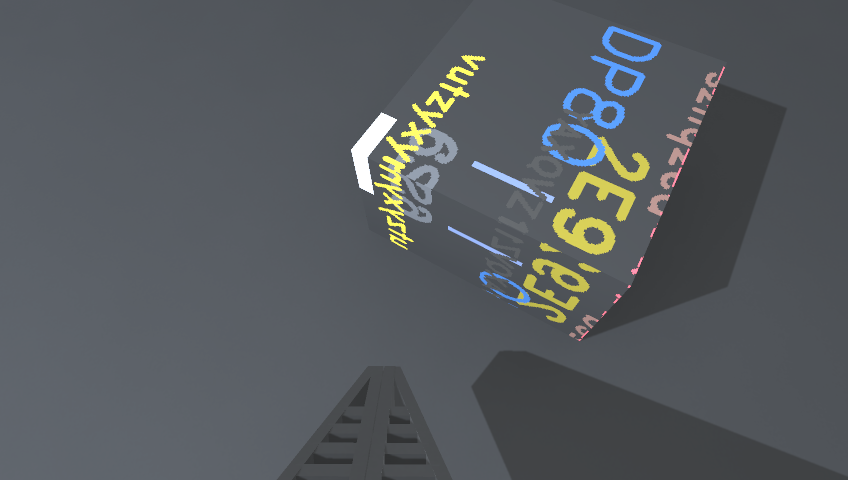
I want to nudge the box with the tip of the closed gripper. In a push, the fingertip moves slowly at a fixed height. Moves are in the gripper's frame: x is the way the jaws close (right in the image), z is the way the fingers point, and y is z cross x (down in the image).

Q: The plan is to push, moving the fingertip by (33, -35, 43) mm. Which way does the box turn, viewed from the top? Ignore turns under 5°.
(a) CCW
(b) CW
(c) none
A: c

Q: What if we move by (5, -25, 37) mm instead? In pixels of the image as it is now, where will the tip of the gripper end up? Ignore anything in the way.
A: (410, 220)

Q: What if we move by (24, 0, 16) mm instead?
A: (487, 344)

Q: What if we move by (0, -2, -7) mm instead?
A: (381, 399)

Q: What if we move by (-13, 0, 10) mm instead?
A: (335, 357)
